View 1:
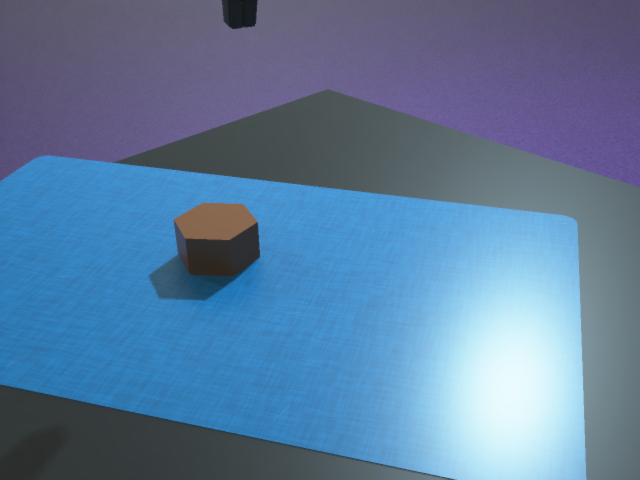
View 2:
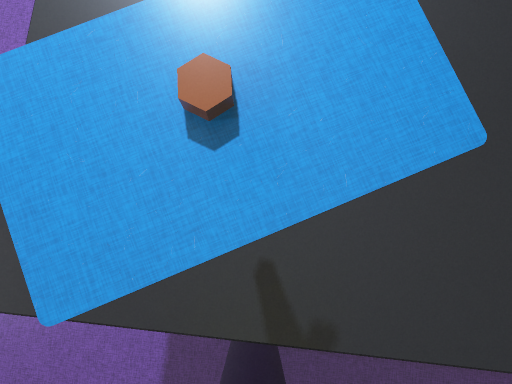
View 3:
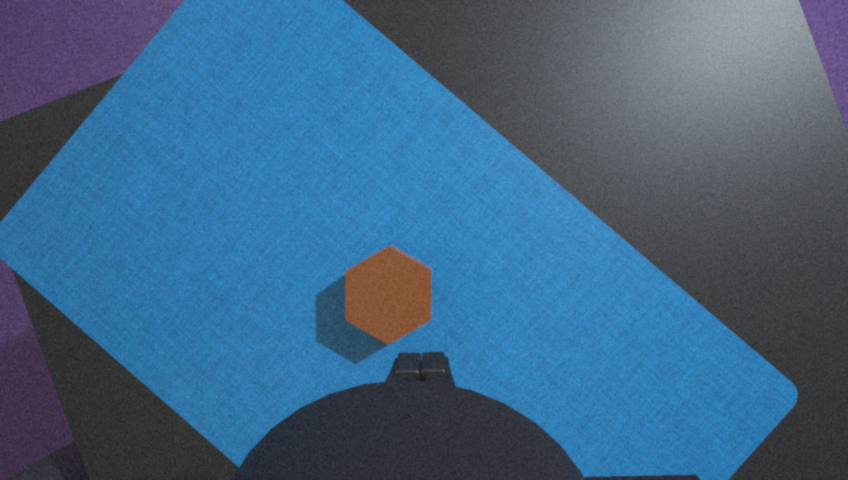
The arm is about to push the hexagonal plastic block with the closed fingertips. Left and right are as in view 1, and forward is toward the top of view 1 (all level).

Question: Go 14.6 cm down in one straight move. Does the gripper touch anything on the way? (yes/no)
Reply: yes
